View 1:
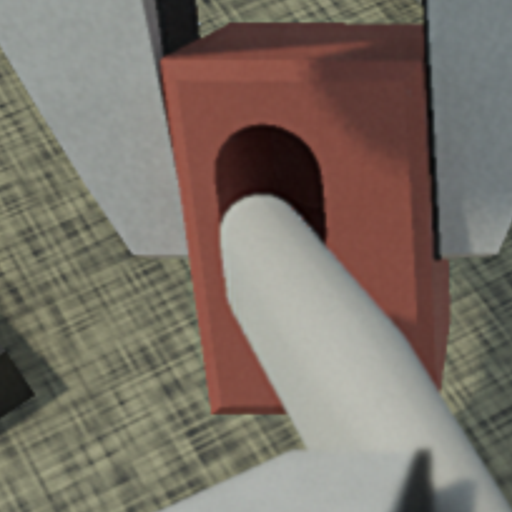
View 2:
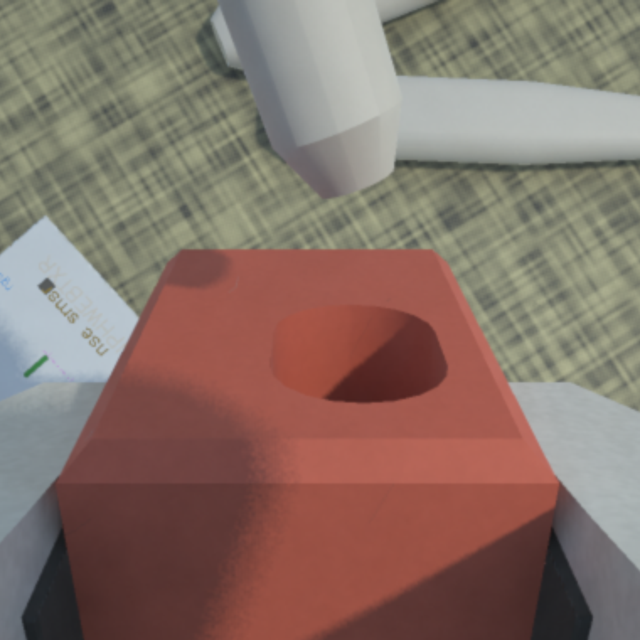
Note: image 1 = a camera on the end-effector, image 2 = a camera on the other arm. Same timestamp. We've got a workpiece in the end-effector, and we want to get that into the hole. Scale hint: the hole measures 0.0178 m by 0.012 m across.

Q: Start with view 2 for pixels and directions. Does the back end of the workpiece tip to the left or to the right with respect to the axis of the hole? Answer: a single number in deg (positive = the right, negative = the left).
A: -20

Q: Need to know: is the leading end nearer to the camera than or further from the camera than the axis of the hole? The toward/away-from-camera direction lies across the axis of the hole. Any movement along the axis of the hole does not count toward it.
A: Further

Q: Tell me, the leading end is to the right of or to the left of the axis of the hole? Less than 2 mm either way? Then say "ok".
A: ok

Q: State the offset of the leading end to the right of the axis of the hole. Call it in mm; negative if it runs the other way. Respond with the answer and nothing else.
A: -0.4
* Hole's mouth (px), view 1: (271, 204)
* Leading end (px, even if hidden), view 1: (258, 254)
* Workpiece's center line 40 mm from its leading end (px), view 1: (349, 387)
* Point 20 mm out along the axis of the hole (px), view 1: (236, 253)
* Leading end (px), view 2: (355, 177)
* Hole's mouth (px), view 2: (356, 347)
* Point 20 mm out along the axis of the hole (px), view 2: (366, 29)
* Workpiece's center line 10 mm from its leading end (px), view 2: (302, 17)
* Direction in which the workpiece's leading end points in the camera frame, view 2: [0.35, 0.81, 0.47]
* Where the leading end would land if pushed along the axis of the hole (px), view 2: (350, 334)
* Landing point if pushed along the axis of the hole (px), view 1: (276, 226)
